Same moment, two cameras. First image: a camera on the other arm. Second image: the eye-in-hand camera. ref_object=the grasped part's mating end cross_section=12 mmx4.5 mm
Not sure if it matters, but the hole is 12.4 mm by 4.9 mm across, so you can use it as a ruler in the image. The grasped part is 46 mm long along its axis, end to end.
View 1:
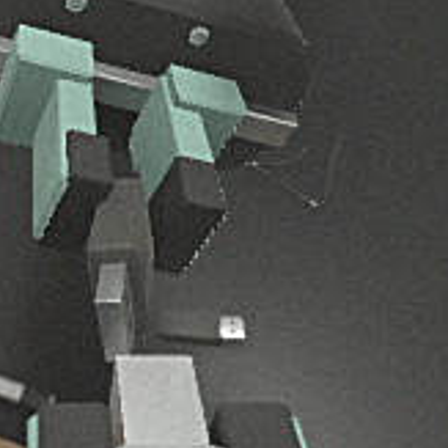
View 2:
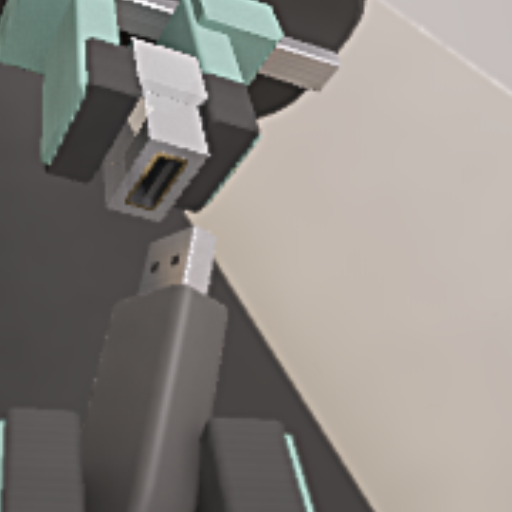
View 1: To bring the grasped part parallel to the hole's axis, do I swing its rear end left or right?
left
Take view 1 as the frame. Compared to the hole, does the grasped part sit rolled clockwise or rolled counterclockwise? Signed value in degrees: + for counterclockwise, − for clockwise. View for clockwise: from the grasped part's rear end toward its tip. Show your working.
Across its tip, its midline runs from (99, 332) to (126, 331)
Matched to the hole, that would run from (99, 330) to (126, 334)
So it's rolled about 13° clockwise
Answer: -13
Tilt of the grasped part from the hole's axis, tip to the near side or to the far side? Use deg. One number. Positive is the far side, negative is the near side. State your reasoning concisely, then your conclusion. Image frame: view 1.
Tip at (113, 332)
30 mm back along its center line: (124, 243)
If it were straight, that would be at (99, 205)
The difference has a component of 33.5 px to the far side
At about 3.42 px/mm, that's 33.5 / 3.42 = 9.8 mm
Its rear end leans asin(9.8 / 30) = 19° that way, so its tip points to the near side
Answer: -19
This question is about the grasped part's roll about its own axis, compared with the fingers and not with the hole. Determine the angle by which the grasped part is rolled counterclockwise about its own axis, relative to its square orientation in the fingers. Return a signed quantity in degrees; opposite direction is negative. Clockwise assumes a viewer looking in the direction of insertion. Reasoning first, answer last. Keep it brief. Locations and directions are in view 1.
Across its tip, its midline runs from (99, 332) to (126, 331)
Square in the fingers, that would run from (100, 327) to (126, 336)
So it's rolled about 28° clockwise
Answer: -28
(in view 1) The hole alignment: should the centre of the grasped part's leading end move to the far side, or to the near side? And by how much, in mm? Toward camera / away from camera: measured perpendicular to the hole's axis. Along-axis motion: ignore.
near side, 0.3 mm
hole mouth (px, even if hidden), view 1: (147, 390)
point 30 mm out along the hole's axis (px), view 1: (126, 242)
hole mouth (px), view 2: (155, 182)
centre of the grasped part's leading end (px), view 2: (182, 239)
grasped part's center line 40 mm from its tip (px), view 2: (128, 494)
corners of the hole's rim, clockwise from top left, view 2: (158, 154), (184, 162), (152, 208), (127, 201)
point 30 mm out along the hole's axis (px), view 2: (177, 331)
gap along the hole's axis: 11.0 mm
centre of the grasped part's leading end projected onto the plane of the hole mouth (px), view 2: (173, 191)
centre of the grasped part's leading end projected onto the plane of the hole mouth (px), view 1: (119, 393)
